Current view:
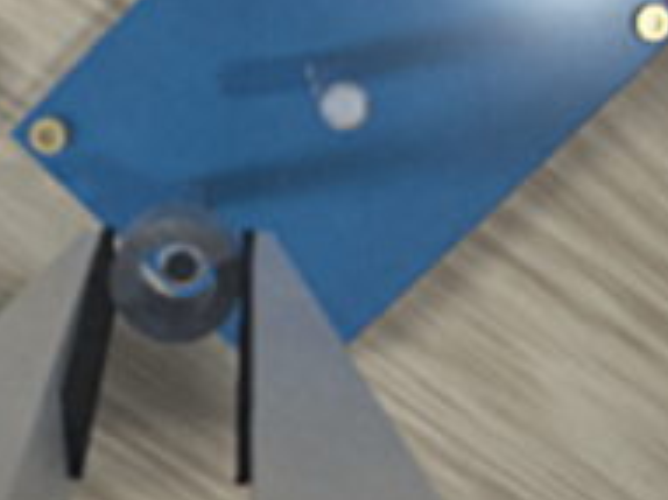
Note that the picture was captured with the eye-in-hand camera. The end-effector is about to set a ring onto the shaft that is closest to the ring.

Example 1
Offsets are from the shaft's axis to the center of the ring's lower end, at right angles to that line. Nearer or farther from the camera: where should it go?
farther
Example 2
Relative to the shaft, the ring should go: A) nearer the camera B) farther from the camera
B
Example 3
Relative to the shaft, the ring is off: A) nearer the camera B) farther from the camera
A
